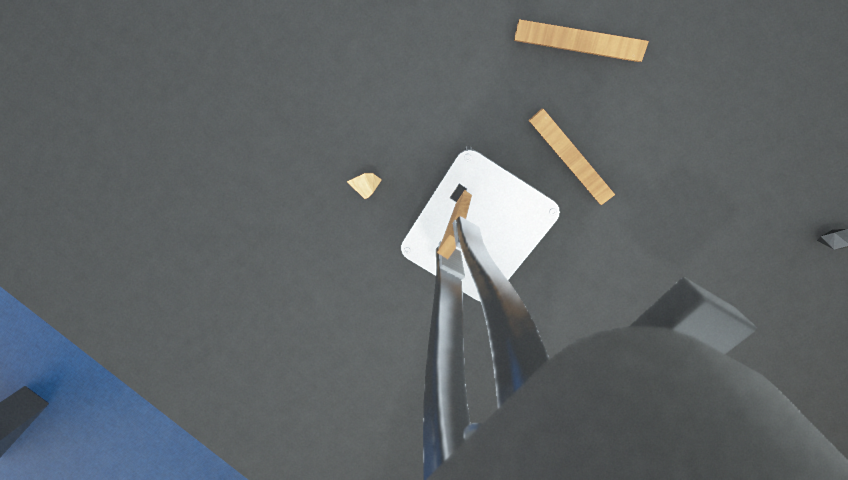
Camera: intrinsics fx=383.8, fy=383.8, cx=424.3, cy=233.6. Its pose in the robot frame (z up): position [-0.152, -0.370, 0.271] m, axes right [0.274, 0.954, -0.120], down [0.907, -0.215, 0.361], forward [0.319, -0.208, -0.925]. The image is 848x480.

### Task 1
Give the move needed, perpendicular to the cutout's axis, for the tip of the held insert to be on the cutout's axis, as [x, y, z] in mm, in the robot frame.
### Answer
[-4.0, -2.6, 0.0]
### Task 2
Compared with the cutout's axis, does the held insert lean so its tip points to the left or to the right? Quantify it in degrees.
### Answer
Right, 3.6°
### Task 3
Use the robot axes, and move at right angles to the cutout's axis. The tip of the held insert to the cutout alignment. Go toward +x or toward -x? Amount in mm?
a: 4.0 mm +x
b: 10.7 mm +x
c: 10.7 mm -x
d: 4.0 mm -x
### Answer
d
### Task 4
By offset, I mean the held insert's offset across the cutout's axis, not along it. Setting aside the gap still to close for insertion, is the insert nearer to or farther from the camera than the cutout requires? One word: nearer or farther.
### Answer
farther
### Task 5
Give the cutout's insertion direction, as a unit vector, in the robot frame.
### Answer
[0.00, 0.00, -1.00]
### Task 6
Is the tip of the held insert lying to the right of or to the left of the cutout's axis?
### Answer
Right
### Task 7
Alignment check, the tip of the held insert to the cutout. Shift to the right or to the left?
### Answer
Left
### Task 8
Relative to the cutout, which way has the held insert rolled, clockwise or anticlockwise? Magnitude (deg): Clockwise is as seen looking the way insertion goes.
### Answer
0.0°
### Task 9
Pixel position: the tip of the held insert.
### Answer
(463, 199)
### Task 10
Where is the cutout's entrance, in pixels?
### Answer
(458, 193)
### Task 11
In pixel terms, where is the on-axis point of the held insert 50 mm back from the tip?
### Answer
(455, 226)
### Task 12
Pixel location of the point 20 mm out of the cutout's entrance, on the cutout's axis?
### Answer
(457, 202)
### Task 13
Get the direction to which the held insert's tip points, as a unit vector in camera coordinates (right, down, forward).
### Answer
[0.18, -0.37, 0.91]
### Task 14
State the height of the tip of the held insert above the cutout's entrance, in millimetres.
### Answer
1.9 mm
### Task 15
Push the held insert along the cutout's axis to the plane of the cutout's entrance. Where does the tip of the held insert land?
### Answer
(463, 198)
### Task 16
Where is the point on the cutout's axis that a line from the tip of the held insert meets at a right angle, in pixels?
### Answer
(458, 194)
